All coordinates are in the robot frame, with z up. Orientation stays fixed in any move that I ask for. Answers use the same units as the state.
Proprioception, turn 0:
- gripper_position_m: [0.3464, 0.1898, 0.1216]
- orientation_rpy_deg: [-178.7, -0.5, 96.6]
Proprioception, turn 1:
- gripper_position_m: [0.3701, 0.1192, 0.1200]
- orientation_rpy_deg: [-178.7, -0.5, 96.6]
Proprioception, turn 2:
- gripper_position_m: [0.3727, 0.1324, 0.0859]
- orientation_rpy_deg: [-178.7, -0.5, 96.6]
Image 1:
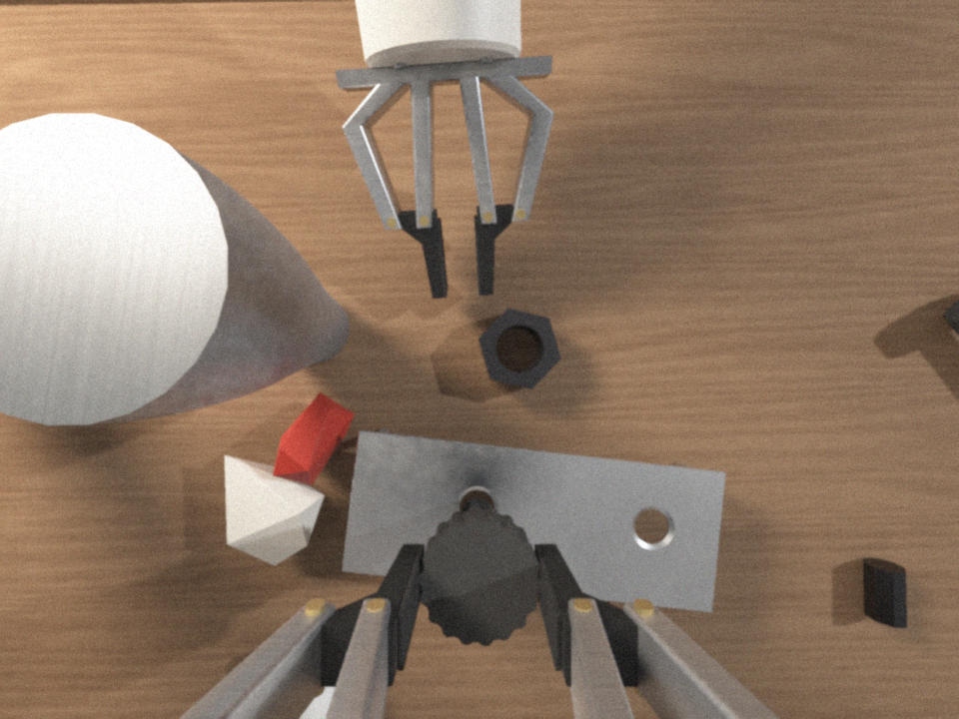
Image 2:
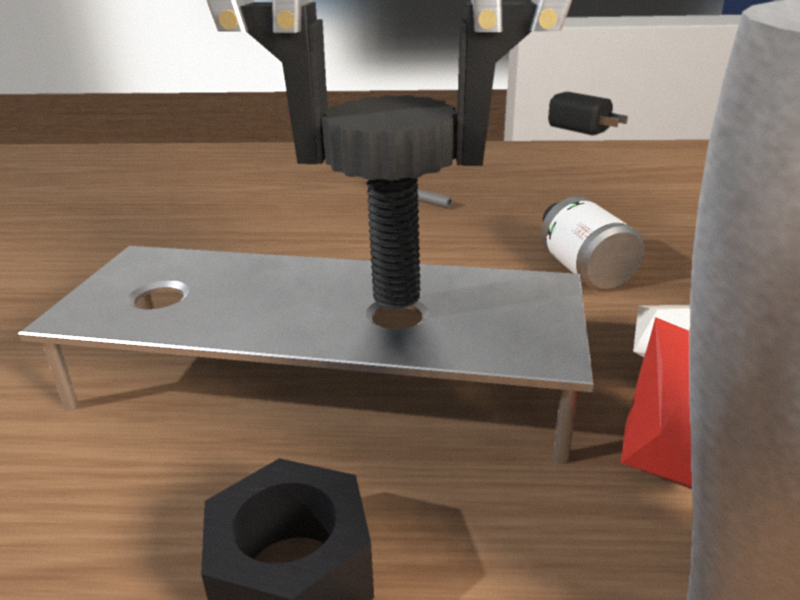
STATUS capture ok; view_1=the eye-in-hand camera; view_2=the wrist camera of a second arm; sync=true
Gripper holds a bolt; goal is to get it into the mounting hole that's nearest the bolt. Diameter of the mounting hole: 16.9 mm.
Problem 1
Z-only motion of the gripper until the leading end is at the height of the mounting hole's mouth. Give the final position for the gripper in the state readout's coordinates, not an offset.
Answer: [0.3727, 0.1324, 0.0808]
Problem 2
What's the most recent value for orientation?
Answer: [-178.7, -0.5, 96.6]
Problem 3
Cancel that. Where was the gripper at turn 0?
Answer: [0.3464, 0.1898, 0.1216]
